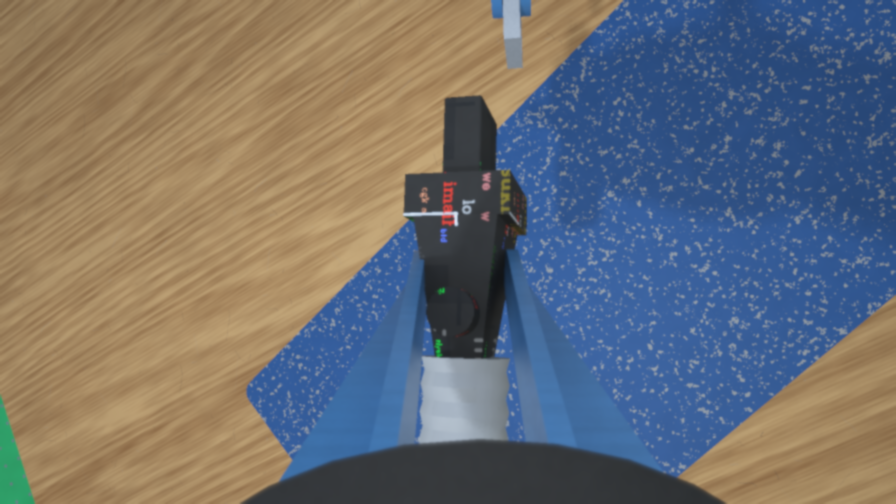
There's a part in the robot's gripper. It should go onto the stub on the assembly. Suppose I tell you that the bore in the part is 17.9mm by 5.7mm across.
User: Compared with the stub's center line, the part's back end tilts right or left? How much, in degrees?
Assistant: left, 2.4°
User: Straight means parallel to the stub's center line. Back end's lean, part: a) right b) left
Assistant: b
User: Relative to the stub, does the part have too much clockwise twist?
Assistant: No.
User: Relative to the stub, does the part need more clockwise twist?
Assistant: Yes.
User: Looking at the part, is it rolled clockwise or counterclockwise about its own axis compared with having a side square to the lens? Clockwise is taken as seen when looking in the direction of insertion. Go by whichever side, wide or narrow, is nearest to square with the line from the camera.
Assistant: counterclockwise
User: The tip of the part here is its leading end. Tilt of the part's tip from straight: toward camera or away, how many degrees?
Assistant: Toward, 3.1°
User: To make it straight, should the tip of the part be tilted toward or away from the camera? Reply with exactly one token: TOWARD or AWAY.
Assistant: AWAY
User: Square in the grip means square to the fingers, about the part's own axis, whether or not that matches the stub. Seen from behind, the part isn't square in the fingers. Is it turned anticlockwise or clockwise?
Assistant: anticlockwise
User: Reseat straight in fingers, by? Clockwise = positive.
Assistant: +13.4°
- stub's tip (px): (513, 53)
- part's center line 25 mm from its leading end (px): (469, 202)
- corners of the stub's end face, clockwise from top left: (503, 38), (520, 37), (522, 67), (507, 68)
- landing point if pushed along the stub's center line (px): (471, 55)
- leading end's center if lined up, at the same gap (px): (515, 110)
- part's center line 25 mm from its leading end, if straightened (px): (473, 200)
